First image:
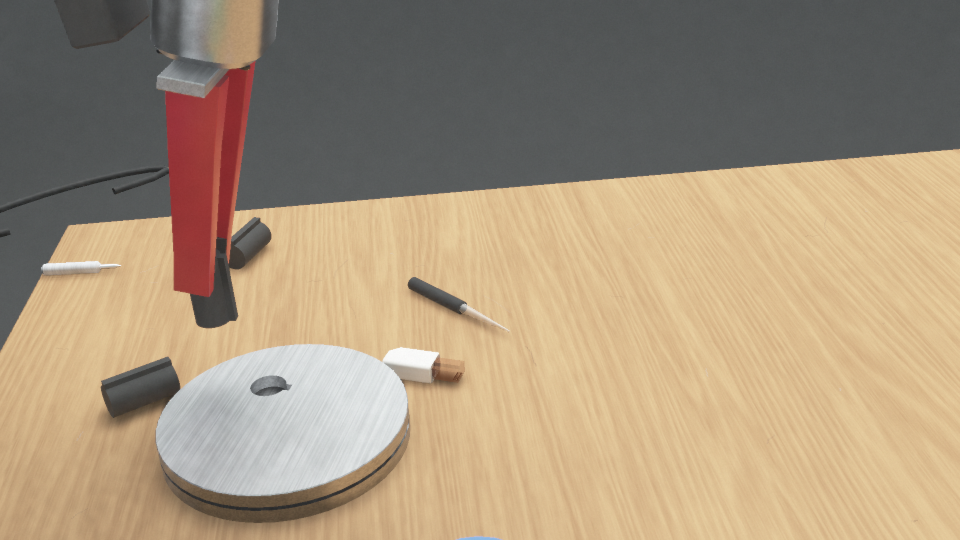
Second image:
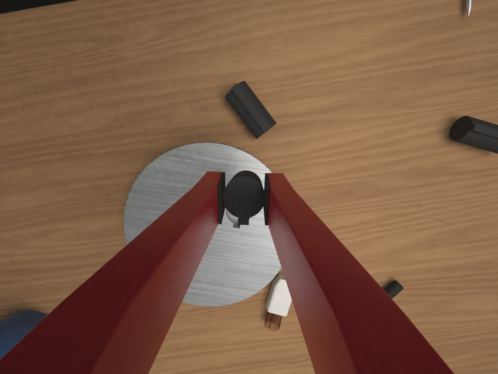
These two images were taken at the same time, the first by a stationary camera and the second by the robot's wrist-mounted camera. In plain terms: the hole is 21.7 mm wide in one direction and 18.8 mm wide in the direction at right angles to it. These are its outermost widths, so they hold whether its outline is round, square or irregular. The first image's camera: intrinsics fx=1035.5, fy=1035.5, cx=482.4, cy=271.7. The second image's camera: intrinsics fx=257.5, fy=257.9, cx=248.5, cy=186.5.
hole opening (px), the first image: (268, 385)
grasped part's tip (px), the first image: (214, 318)
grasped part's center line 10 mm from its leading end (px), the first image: (210, 302)
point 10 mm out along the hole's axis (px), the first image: (265, 369)
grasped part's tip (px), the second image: (246, 186)
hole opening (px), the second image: (238, 211)
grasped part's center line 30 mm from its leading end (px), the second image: (244, 195)
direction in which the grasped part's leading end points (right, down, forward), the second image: [0.01, -0.14, 0.99]
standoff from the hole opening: 37.4 mm
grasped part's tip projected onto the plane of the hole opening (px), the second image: (247, 178)
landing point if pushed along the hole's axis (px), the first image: (225, 379)

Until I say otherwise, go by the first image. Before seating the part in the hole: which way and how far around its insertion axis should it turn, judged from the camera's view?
clockwise 7°

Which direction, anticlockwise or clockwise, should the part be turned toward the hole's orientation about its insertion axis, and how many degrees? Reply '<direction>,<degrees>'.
clockwise,7

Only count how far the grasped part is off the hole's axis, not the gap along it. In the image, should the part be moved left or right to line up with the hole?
Right

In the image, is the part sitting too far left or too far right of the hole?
Left

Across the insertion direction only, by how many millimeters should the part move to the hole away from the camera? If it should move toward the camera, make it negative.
-13.7 mm

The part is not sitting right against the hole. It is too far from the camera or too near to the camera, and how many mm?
Too far from the camera, by 13.7 mm.
